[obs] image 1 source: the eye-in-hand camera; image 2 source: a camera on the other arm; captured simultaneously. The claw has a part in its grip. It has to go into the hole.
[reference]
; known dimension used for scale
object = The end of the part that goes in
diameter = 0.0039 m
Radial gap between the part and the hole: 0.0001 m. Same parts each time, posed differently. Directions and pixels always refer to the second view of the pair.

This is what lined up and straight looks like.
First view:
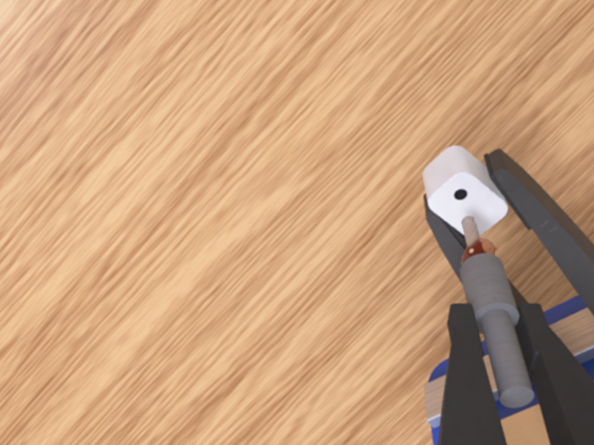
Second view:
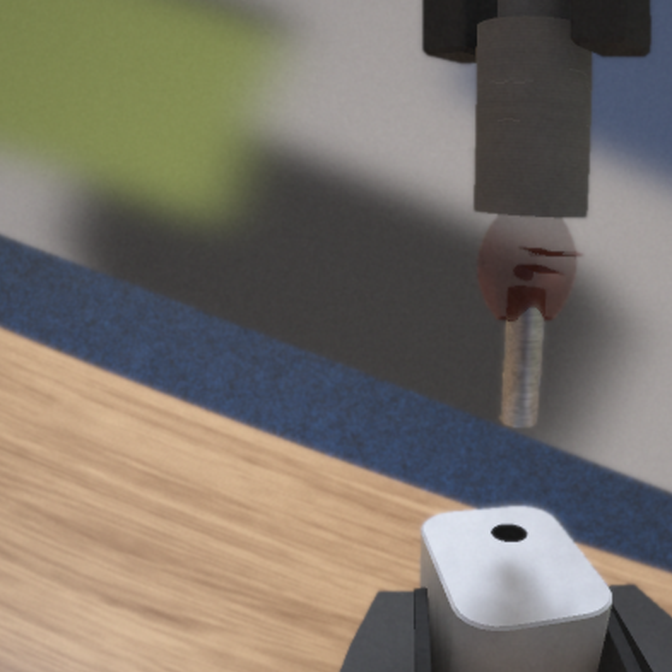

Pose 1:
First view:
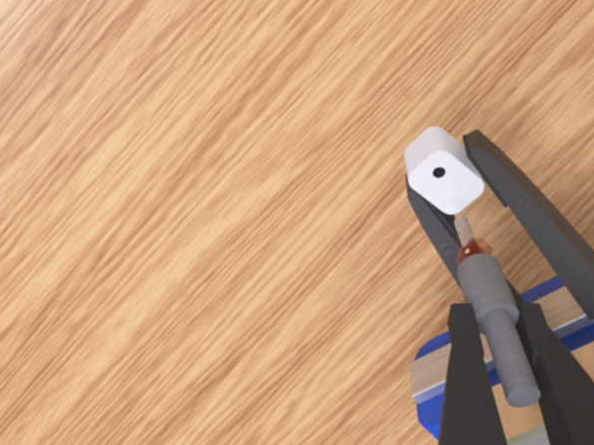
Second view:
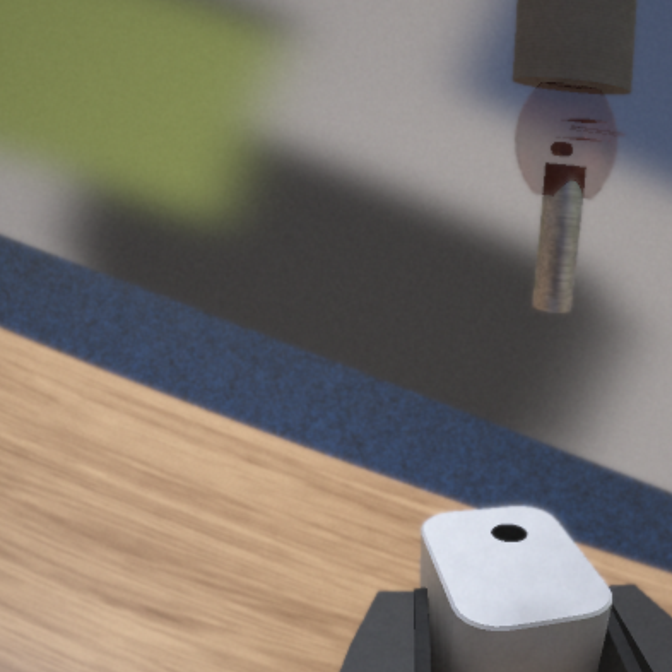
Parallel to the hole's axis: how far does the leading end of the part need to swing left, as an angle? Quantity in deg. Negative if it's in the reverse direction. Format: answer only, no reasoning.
-3

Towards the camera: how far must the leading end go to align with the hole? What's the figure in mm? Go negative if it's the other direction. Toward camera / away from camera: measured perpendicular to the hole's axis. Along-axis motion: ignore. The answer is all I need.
-1.3

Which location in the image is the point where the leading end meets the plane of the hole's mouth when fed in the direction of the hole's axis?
(531, 540)
